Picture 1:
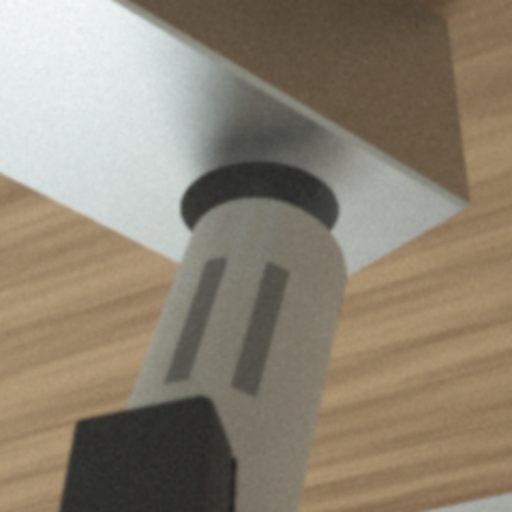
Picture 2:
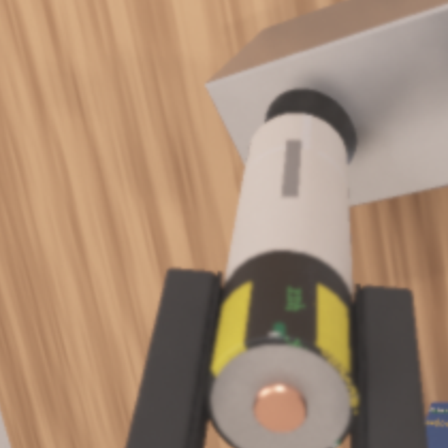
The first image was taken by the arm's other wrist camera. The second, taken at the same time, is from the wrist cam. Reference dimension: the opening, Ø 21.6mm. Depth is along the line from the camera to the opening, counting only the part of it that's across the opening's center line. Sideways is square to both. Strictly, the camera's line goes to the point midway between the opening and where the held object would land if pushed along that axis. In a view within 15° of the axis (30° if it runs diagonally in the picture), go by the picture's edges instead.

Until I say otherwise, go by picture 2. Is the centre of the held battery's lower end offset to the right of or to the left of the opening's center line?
right
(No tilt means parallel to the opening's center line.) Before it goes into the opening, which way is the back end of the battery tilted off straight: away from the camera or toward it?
The back end is tilted 13° toward the camera.
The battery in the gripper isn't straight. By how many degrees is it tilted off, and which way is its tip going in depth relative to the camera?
13°, tip away from the camera
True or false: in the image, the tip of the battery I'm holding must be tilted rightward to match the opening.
True
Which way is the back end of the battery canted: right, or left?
It's canted right.
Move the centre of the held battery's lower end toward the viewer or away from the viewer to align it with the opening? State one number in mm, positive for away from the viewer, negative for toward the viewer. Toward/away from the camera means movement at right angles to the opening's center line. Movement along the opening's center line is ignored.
-0.9
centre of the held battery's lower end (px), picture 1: x=266, y=262
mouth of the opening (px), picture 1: x=259, y=210
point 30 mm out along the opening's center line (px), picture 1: x=258, y=413
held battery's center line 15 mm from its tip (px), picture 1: x=244, y=339
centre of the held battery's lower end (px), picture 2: x=297, y=158
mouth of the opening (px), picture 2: x=309, y=133
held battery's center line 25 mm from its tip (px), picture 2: x=292, y=223
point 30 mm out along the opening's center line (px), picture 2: x=254, y=207
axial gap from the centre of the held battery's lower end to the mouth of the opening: 8.8 mm
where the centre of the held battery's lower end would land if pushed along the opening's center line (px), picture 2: x=311, y=138
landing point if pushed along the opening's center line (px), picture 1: x=266, y=207
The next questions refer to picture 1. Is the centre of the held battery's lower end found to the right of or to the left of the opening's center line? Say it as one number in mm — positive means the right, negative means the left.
1.0
